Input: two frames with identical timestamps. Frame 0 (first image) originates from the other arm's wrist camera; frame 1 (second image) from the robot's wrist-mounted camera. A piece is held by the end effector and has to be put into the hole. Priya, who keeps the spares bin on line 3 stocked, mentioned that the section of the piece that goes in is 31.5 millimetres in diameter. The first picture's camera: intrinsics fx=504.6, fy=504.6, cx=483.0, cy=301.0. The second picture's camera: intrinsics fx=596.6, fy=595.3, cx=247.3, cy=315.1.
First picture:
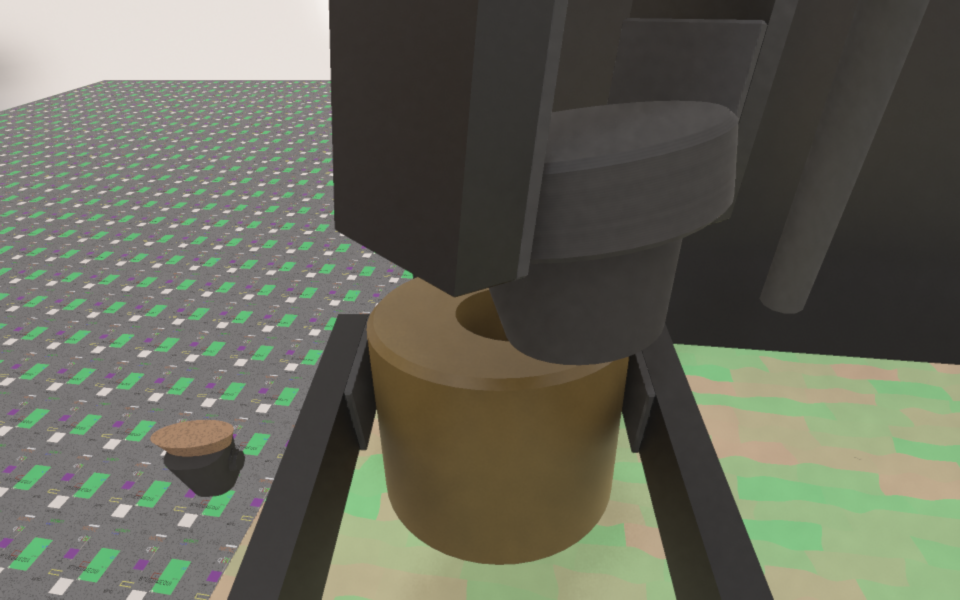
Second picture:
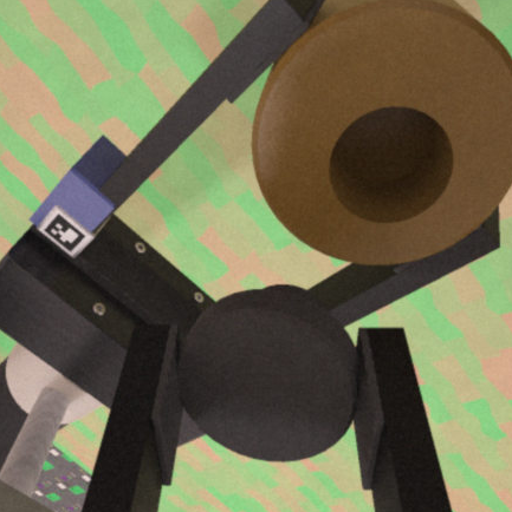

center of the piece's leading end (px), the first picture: (582, 320)
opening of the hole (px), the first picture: (515, 311)
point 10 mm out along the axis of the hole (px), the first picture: (515, 277)
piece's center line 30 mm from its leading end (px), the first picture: (567, 139)
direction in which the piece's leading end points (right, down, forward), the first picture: [0.16, 0.88, 0.44]
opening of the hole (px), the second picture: (390, 168)
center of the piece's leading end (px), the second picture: (286, 326)
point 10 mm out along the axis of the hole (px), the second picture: (392, 182)
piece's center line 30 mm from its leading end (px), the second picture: (263, 389)
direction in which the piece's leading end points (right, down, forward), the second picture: [0.24, -0.48, 0.84]
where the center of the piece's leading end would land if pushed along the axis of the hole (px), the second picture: (291, 286)
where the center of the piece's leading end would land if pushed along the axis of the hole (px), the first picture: (574, 420)
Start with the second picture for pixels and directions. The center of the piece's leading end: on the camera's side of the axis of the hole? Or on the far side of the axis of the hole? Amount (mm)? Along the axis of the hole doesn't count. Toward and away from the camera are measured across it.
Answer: far side, 37 mm
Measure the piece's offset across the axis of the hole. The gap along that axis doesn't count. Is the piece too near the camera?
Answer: No
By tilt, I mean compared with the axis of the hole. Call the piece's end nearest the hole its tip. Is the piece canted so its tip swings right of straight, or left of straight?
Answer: Right
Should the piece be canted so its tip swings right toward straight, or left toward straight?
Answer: Left
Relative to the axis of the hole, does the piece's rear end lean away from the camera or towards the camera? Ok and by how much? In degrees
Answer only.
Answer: towards, 6 degrees
